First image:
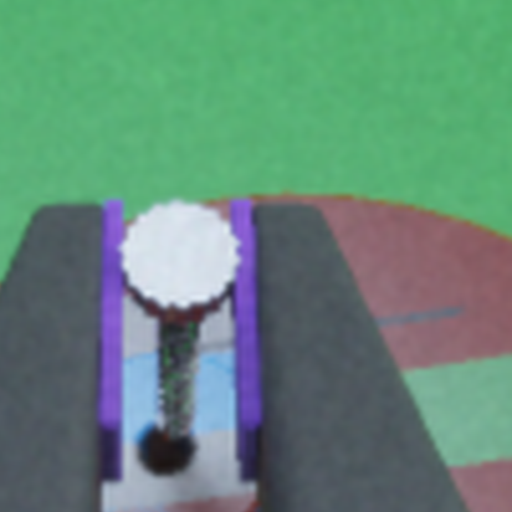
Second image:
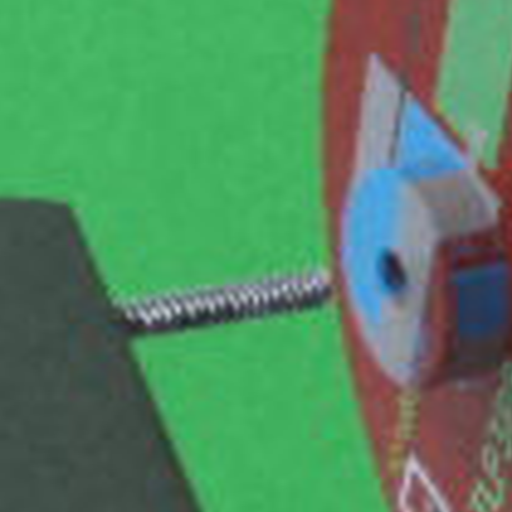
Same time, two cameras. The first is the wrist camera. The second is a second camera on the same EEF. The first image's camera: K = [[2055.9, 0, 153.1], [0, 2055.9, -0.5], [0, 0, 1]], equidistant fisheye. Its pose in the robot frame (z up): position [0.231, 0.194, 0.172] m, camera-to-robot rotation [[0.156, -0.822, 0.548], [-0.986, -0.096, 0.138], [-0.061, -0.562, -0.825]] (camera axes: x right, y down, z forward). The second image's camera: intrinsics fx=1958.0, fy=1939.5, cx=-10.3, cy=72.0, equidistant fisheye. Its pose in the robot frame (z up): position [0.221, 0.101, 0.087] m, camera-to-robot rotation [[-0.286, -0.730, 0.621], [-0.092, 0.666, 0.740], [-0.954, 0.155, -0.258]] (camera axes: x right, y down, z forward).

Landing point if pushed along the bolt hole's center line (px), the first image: (179, 450)

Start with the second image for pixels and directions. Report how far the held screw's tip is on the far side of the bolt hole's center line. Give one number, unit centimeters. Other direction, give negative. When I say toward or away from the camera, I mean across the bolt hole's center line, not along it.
-0.1

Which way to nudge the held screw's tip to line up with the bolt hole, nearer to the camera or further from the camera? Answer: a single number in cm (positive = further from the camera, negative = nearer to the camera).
+0.1
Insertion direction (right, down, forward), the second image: [0.95, -0.15, 0.26]
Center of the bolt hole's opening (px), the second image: (391, 280)
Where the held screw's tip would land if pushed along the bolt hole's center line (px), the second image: (395, 271)

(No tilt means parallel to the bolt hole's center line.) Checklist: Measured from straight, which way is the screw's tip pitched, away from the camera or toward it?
The tip is pitched 3° away from the camera.

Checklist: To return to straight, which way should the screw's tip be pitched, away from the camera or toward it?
The tip should be pitched 3° toward the camera.
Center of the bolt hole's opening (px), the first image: (165, 448)
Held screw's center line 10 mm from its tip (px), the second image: (193, 310)
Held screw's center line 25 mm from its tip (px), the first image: (179, 271)
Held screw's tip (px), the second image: (322, 287)
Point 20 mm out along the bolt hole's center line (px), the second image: (133, 335)
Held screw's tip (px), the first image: (175, 421)
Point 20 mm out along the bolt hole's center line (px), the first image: (148, 338)

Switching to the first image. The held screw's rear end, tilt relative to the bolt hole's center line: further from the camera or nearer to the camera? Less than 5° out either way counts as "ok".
ok

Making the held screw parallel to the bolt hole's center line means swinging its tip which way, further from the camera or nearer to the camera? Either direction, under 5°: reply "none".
none
